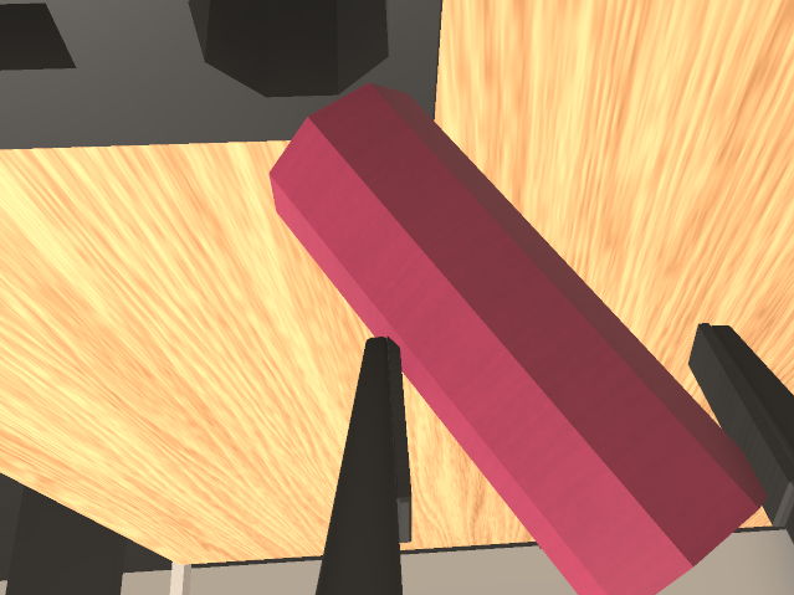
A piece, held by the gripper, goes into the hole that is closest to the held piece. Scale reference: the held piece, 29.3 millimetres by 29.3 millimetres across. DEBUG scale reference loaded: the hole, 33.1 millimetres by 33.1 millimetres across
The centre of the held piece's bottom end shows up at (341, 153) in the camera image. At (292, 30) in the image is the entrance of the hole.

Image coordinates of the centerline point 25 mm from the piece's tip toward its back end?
(426, 252)

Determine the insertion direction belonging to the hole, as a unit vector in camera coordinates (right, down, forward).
[-0.04, -0.88, 0.47]

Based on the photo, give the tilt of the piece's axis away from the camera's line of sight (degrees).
59.8

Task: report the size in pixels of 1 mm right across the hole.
5.8

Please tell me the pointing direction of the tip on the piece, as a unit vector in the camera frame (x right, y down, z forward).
[-0.60, -0.73, 0.34]

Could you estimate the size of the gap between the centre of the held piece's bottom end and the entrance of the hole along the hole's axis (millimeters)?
16.1

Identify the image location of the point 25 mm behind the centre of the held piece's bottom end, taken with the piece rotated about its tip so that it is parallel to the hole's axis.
(343, 274)

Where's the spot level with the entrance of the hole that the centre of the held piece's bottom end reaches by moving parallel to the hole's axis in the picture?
(340, 84)

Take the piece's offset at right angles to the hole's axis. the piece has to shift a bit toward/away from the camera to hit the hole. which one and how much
toward, 13.1 mm

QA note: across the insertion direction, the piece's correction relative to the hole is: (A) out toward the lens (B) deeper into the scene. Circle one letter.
A

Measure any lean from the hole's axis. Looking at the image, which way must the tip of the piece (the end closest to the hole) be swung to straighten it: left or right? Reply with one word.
right

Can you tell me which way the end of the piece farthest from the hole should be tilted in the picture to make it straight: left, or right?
Left
